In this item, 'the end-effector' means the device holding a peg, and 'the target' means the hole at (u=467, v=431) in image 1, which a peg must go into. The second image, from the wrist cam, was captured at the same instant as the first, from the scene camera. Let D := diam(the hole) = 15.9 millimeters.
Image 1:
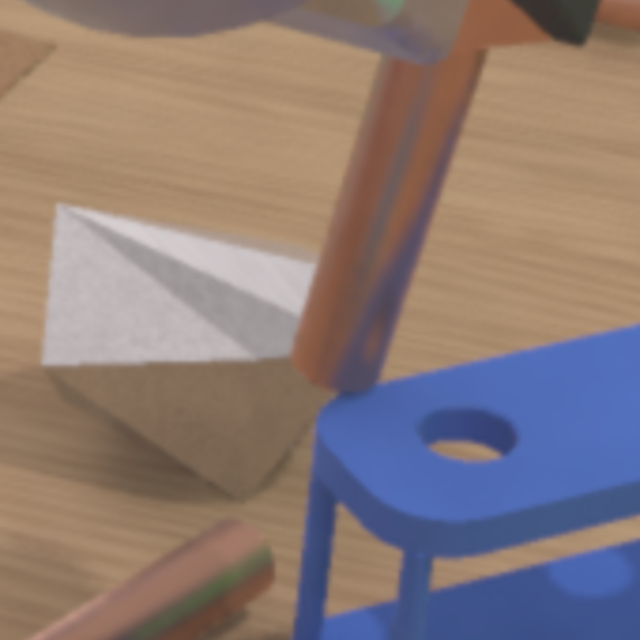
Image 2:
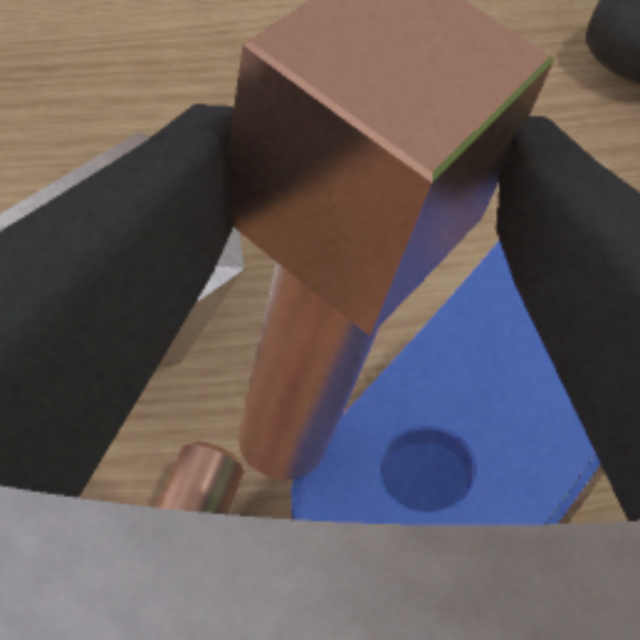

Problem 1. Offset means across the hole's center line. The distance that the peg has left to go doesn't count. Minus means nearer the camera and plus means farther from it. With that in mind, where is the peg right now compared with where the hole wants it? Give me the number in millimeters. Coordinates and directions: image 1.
+11 mm
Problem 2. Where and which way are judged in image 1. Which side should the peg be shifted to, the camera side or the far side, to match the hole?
The camera side, 11 mm.
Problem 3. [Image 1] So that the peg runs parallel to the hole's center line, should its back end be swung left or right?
Left
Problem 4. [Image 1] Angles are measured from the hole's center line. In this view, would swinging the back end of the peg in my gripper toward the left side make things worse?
No
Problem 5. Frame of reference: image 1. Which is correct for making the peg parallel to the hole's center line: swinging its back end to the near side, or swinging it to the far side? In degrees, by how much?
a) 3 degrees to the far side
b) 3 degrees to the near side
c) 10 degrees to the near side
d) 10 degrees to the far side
a
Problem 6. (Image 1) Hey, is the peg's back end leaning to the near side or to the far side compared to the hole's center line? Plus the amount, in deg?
3 degrees to the near side
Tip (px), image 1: [332, 371]
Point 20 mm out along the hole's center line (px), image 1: [483, 324]
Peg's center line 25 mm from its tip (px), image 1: [372, 247]
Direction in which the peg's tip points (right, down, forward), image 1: [-0.17, 0.73, 0.66]
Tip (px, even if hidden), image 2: [281, 442]
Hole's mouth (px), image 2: [427, 468]
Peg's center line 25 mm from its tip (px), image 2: [301, 381]
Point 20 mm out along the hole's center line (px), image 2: [436, 421]
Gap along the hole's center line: 1 mm
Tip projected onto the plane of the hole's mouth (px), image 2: [281, 445]
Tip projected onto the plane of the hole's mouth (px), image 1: [332, 377]
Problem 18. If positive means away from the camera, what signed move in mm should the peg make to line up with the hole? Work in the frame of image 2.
-4 mm
